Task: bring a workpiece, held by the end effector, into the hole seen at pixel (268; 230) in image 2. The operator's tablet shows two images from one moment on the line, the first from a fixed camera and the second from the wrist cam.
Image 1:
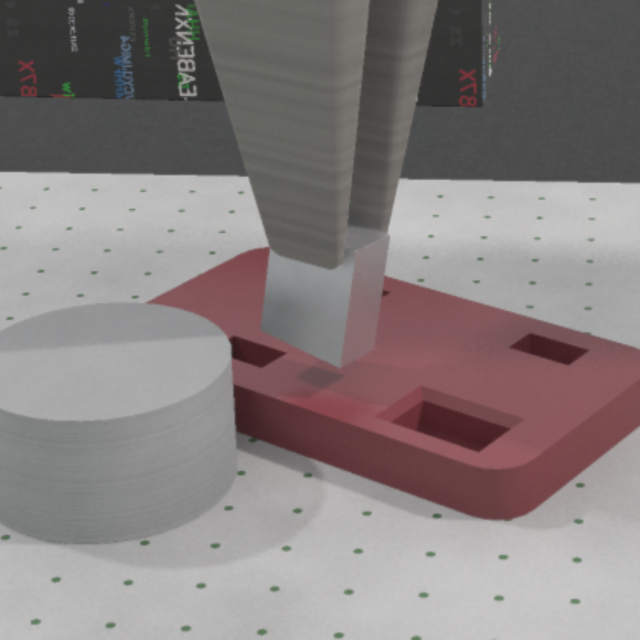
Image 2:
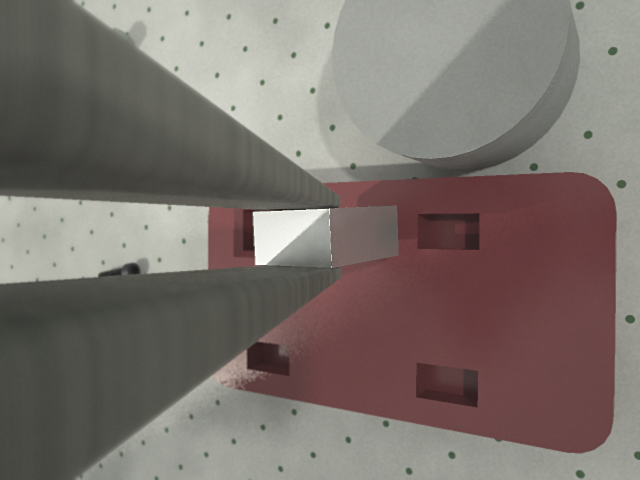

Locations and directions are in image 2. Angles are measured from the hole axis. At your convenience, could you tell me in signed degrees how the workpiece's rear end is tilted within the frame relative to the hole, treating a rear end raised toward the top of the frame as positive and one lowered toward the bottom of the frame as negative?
-4°
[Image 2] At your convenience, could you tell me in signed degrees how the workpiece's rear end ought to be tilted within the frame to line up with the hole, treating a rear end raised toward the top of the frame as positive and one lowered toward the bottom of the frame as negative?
+4°
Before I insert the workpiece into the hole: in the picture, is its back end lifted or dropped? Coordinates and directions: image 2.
Dropped
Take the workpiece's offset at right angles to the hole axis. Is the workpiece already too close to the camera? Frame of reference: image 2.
Yes
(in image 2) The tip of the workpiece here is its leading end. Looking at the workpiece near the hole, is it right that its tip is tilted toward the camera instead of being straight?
Yes
